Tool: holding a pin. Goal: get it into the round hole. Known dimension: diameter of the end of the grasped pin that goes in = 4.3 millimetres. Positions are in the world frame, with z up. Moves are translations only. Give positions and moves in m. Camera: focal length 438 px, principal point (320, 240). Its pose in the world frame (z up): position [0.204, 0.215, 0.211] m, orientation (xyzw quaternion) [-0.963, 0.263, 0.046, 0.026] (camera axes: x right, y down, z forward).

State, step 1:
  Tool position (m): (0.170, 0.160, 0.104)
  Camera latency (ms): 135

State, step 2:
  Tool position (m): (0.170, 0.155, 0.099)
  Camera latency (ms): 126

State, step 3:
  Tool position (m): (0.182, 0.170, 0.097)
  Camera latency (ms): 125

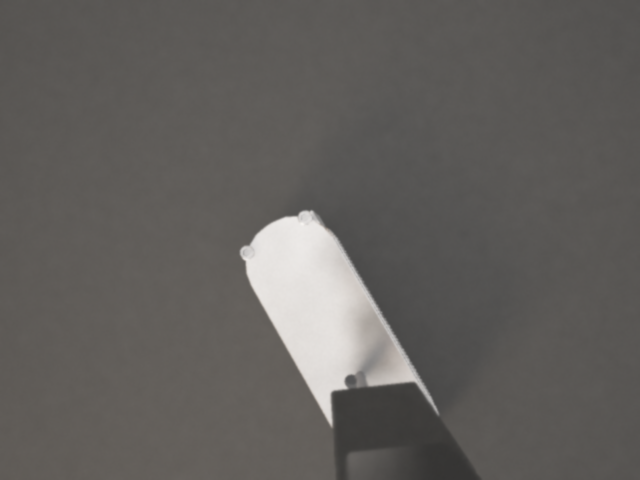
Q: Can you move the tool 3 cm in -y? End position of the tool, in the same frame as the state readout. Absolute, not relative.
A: (0.182, 0.140, 0.097)

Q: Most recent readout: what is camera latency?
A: 125 ms
